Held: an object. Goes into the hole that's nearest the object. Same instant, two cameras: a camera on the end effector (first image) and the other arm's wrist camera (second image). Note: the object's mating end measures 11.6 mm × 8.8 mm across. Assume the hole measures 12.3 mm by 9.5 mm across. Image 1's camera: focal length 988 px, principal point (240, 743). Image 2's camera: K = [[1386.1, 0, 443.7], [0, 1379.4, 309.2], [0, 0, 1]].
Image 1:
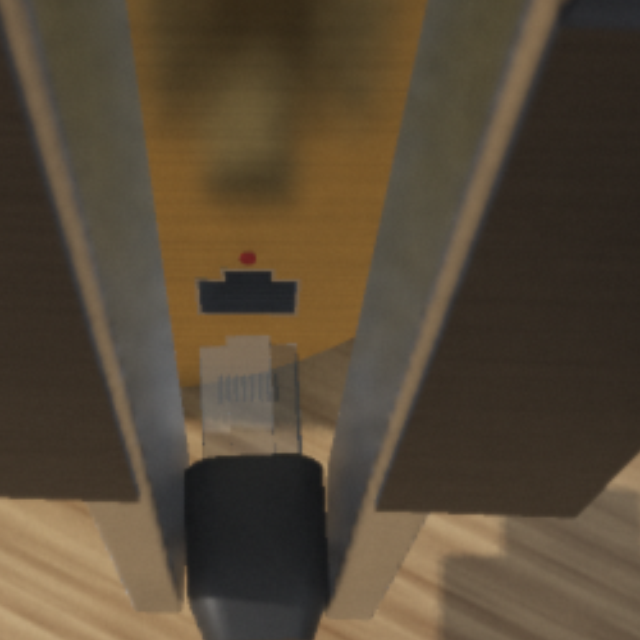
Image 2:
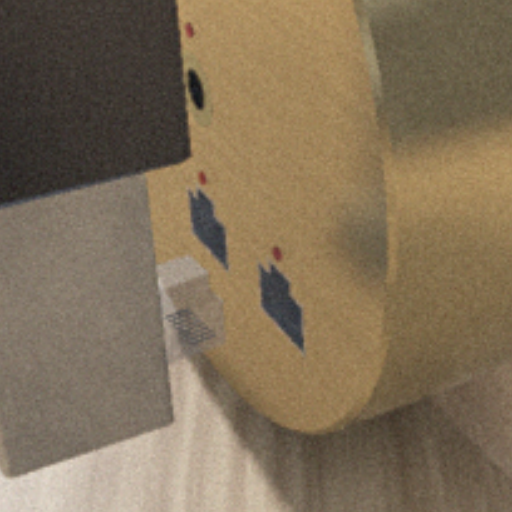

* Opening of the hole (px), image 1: (247, 297)
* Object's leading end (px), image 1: (248, 357)
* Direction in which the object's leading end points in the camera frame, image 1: [-0.04, -0.99, 0.11]
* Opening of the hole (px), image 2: (281, 307)
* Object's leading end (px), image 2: (203, 299)
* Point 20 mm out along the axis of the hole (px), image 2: (140, 353)
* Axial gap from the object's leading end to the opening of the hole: 10.9 mm
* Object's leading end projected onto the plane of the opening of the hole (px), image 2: (280, 275)
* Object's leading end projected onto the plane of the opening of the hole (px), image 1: (249, 273)
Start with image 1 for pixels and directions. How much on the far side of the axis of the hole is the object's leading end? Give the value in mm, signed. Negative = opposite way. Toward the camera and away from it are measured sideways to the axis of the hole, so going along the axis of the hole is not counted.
-5.2
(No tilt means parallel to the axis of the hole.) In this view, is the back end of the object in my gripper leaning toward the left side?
No
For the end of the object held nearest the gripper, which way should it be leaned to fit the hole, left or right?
left
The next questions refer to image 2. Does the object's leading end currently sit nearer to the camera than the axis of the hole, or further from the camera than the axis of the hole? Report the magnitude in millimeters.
Nearer, 3.3 mm
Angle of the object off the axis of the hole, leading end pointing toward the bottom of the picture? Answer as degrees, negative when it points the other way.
-2
